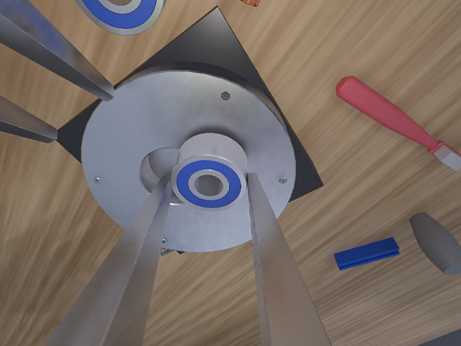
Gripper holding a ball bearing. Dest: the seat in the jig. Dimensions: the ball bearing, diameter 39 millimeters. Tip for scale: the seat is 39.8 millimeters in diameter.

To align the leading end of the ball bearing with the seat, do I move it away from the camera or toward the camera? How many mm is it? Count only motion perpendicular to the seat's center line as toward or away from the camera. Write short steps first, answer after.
Leading end at (212, 162), seat at (173, 178)
Gap along the axis ≈ 2.7 mm
Pushed straight in, it lands at (212, 160)
Its miss has a component of 27.0 px toward the camera
Scale that way ≈ 1.44 px/mm
Offset = 27.0 / 1.44 = 18.8 mm
Answer: away, 18.8 mm
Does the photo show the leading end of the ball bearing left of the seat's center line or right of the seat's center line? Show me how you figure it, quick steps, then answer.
Leading end at (212, 162), seat at (173, 178)
Gap along the axis ≈ 2.7 mm
Pushed straight in, it lands at (212, 160)
Its miss has a component of 33.9 px right
Scale that way ≈ 1.73 px/mm
Offset = 33.9 / 1.73 = 19.6 mm
Answer: right
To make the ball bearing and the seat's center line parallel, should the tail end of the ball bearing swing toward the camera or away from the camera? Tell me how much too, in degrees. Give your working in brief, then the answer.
If it were straight, the ball bearing would be seen about 31° from end-on
It's seen about 38° from end-on
Its tail end leans 38 - 31 = 7° away from the camera, so its leading end points toward the camera
Answer: toward, 7 degrees
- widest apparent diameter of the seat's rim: 68 px
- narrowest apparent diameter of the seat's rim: 54 px
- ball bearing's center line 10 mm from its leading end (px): (210, 174)
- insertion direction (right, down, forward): [0.01, -0.53, 0.85]
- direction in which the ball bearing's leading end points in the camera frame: [0.05, -0.64, 0.77]
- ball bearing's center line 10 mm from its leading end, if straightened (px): (211, 172)
